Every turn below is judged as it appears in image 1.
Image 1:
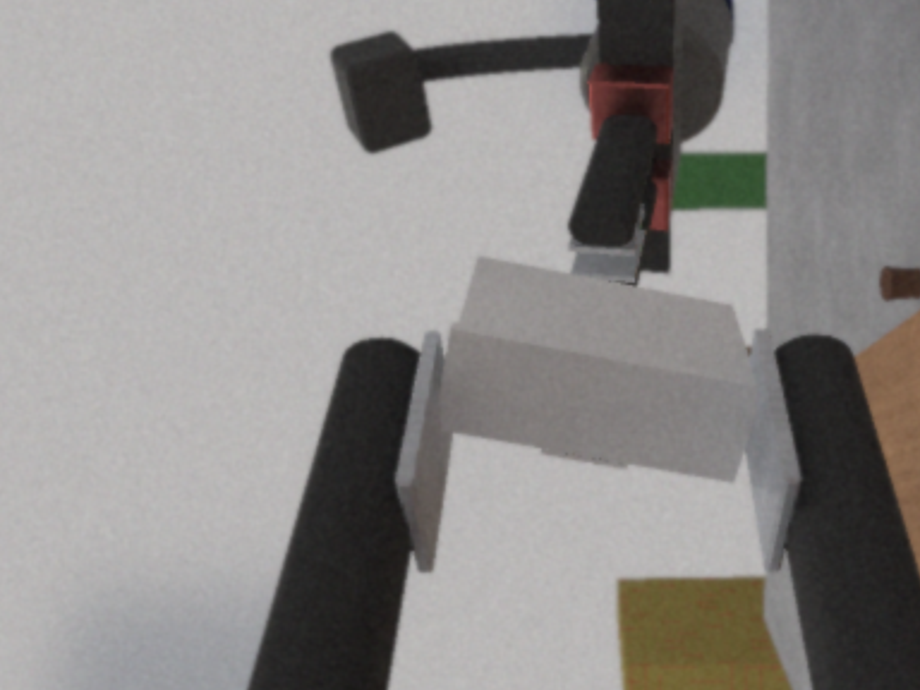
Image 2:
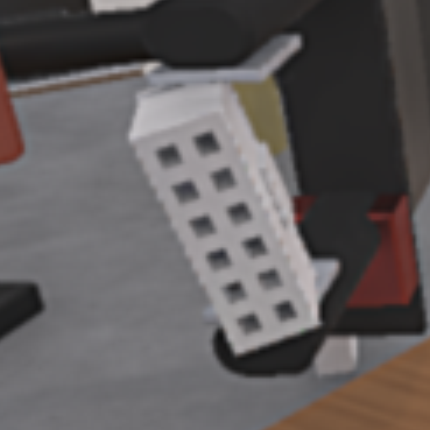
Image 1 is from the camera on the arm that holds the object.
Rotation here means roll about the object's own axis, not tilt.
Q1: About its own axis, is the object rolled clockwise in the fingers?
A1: Yes
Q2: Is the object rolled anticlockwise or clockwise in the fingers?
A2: Clockwise
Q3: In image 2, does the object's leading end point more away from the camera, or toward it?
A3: Toward
